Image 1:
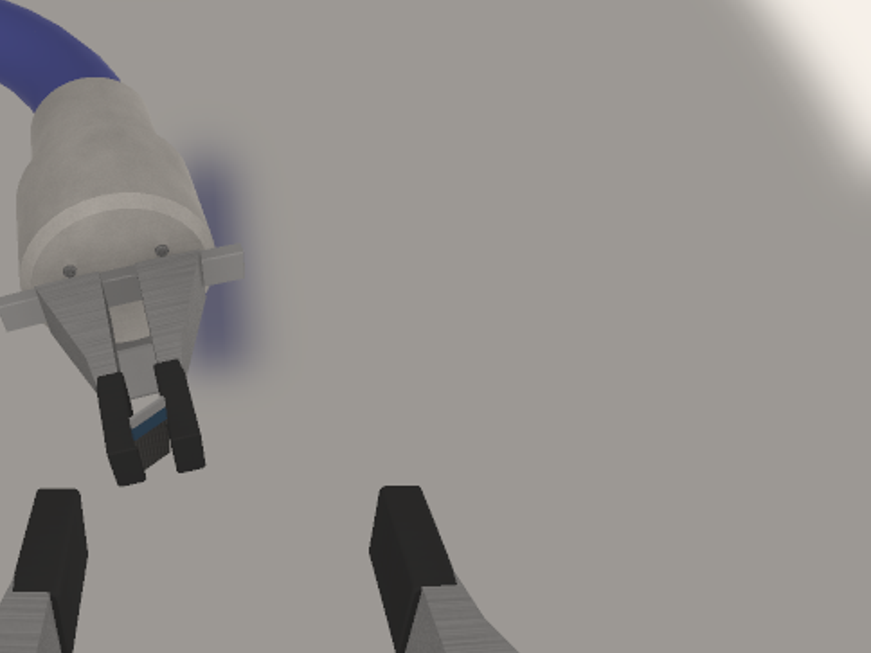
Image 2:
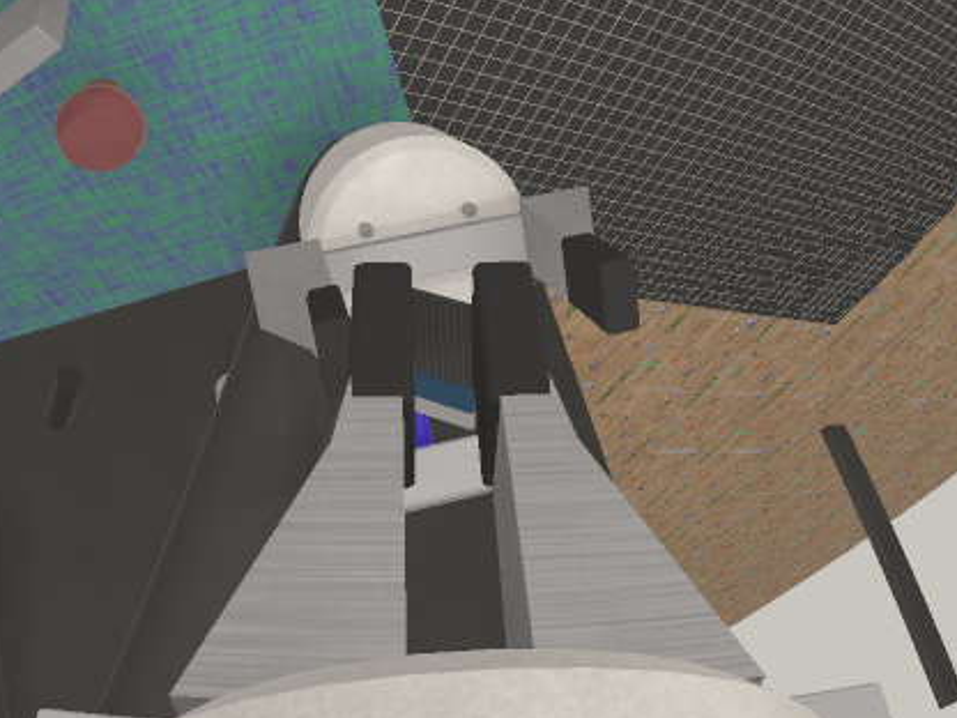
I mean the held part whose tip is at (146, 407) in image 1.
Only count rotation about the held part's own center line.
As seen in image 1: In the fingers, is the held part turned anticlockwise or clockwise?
anticlockwise
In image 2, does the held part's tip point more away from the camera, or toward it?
away
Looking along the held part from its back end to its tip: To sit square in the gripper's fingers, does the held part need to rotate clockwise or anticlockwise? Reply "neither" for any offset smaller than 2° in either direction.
anticlockwise
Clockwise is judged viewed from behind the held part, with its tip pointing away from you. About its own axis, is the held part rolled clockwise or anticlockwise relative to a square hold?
clockwise
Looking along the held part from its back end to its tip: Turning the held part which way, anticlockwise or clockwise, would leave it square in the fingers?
anticlockwise
